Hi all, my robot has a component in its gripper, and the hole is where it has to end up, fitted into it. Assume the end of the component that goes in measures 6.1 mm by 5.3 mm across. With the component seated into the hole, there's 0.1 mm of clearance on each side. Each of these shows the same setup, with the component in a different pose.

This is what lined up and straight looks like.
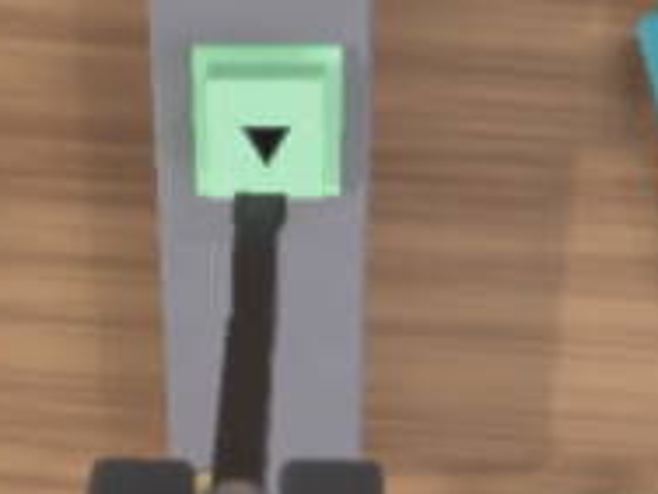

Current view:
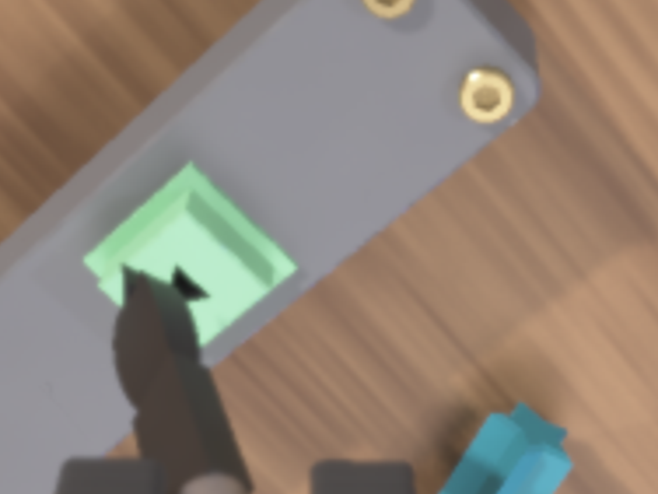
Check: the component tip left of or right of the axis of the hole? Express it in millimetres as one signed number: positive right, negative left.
-5.5
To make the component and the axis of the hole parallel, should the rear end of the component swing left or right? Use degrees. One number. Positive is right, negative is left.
-10
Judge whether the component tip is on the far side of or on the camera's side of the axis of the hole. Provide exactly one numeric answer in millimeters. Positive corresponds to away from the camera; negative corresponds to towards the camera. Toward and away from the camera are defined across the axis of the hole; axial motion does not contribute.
-3.7
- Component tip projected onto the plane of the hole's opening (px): (147, 252)
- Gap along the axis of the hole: 8.4 mm

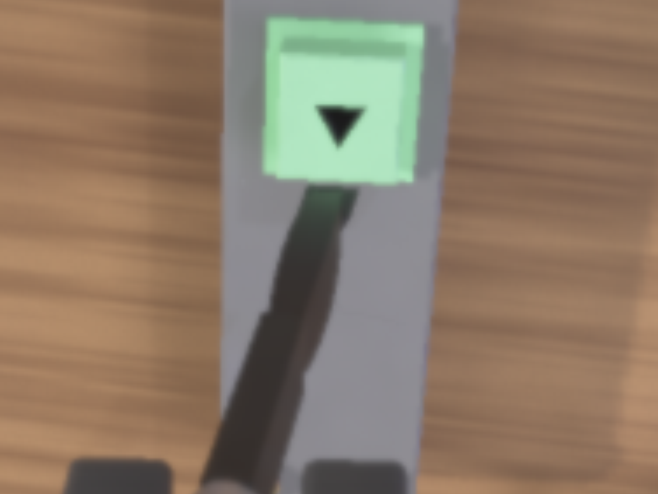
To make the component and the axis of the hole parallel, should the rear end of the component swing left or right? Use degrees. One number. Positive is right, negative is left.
5
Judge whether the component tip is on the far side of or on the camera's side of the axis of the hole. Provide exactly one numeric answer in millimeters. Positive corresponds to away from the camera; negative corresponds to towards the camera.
4.6
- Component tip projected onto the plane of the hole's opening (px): (338, 156)
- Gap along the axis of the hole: 12.7 mm

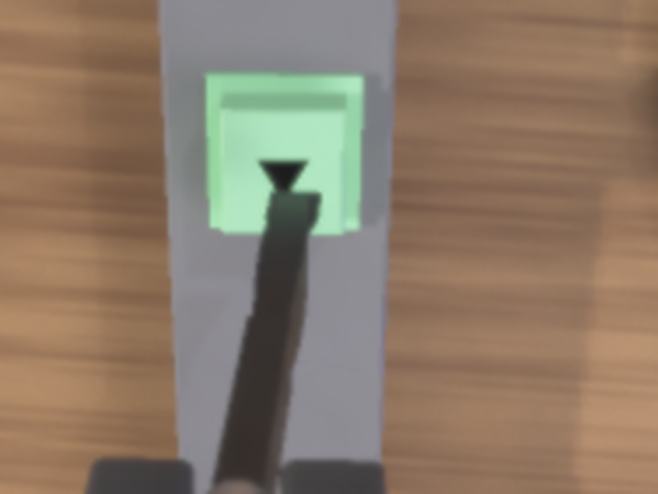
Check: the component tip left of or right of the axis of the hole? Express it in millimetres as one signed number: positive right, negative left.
1.7
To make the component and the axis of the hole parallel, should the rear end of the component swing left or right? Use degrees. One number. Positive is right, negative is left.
3
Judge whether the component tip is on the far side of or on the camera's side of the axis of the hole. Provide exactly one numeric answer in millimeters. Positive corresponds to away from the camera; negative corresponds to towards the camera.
0.2
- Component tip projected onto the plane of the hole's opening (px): (297, 176)
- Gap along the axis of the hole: 8.2 mm

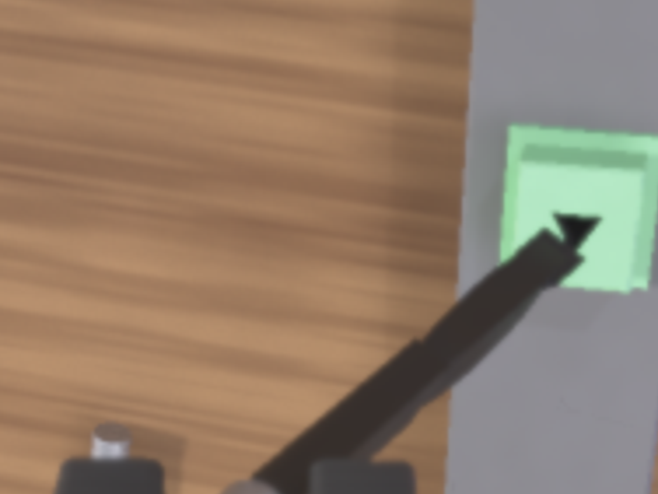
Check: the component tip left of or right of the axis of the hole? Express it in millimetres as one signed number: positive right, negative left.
-1.4
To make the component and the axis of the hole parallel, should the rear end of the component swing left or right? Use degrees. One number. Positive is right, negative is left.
18
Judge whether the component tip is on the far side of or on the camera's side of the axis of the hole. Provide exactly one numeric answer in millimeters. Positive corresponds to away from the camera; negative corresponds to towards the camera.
-3.8
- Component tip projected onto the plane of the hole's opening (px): (570, 198)
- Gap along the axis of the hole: 16.2 mm

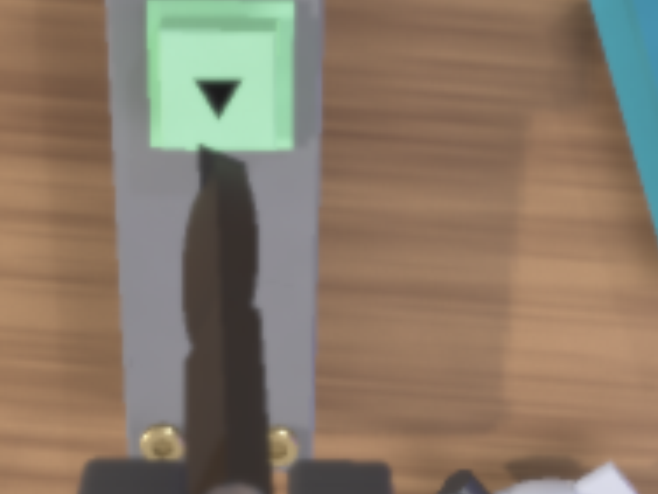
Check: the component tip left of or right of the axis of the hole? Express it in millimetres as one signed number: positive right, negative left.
1.0
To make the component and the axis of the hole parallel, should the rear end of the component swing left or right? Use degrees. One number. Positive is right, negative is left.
-5
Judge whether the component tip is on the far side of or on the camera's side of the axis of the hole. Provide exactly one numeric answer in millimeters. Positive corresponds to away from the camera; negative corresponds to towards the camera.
-1.2
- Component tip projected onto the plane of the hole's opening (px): (227, 85)
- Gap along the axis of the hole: 26.2 mm

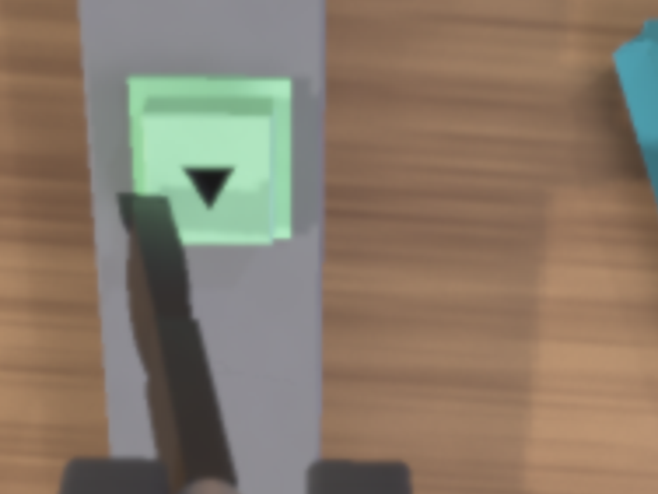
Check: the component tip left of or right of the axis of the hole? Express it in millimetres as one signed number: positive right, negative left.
-7.2
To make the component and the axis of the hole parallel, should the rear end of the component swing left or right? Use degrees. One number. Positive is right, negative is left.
-10
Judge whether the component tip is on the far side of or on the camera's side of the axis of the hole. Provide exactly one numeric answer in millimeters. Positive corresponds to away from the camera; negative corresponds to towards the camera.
4.0
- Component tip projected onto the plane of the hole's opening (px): (142, 200)
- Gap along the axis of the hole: 2.0 mm

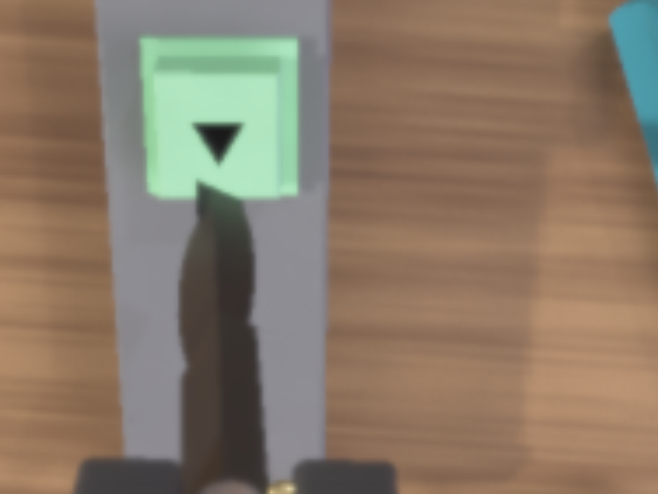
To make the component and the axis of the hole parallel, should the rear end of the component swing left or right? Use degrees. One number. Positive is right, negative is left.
-4
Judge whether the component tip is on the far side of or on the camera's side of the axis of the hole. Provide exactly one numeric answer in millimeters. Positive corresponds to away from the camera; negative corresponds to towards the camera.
3.5
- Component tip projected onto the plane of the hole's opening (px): (218, 165)
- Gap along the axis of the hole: 10.7 mm
